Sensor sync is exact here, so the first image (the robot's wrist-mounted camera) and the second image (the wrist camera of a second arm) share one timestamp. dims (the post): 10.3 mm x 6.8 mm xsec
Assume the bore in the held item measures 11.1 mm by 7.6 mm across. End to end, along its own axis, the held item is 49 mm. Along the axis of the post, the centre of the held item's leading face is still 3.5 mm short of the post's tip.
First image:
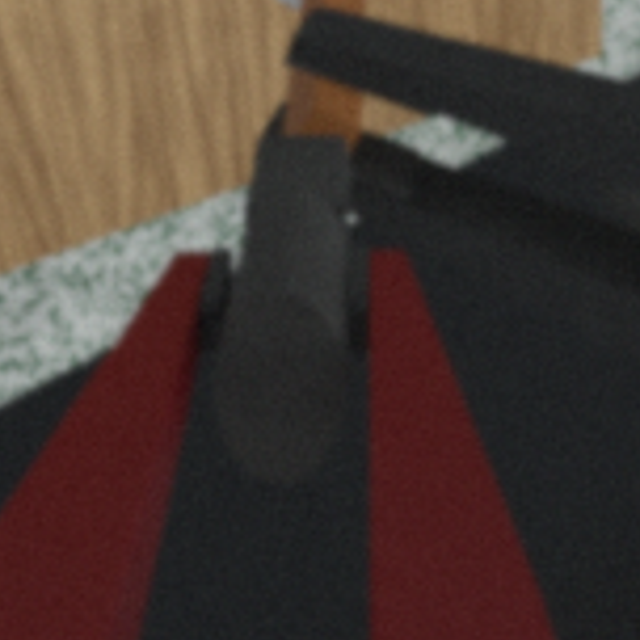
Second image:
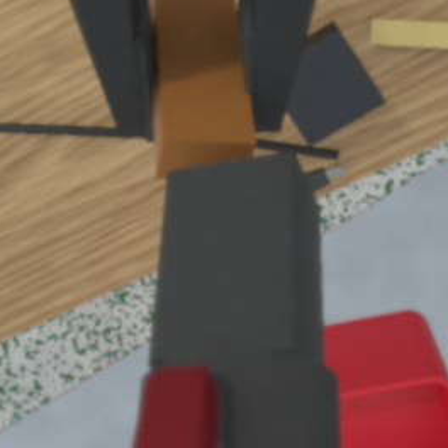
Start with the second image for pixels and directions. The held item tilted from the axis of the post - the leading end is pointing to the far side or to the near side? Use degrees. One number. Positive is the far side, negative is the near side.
-1
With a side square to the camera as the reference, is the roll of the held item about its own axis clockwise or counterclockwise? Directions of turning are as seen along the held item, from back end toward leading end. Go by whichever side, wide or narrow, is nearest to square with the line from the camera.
counterclockwise
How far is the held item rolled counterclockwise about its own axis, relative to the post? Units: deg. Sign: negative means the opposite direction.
+27
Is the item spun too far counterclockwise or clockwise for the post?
Counterclockwise
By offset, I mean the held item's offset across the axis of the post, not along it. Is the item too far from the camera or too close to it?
Too far from the camera, by 1.0 mm.
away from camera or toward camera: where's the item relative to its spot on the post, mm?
away from camera, 1.0 mm
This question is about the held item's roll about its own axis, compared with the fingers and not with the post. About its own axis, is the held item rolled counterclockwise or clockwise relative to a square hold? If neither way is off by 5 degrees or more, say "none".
none
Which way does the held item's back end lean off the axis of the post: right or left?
left
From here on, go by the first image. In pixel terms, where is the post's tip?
(319, 151)
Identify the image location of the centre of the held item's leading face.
(303, 189)
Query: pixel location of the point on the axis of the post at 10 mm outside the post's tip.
(316, 189)
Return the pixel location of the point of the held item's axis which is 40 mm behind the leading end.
(285, 341)
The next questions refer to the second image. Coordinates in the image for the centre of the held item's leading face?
(244, 189)
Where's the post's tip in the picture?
(205, 161)
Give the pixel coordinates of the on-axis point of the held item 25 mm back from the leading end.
(236, 406)
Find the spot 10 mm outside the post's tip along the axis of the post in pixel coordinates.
(211, 234)
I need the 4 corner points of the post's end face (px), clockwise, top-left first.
(162, 139), (256, 143), (245, 183), (156, 178)
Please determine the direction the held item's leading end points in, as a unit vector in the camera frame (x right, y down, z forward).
[0.13, -0.71, 0.70]
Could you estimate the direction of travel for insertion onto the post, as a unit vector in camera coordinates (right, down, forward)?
[0.01, -0.68, 0.73]
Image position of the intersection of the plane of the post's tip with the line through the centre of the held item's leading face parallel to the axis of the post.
(240, 164)
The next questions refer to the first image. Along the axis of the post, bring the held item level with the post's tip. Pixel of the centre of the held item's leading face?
(304, 176)
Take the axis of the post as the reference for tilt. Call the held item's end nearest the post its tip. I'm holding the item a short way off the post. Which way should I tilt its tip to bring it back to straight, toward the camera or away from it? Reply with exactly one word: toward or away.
toward
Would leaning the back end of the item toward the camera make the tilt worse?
Yes
